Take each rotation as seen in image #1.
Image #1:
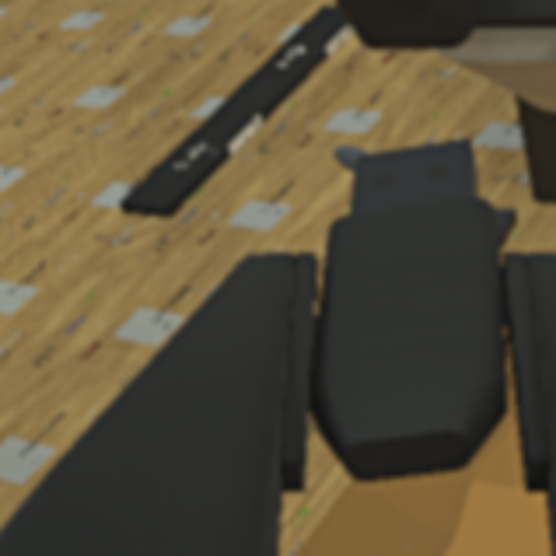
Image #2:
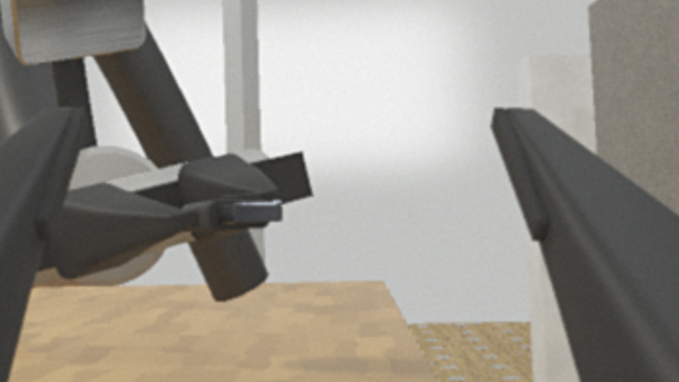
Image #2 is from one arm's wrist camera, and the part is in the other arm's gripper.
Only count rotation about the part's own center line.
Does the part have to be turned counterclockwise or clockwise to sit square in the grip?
clockwise
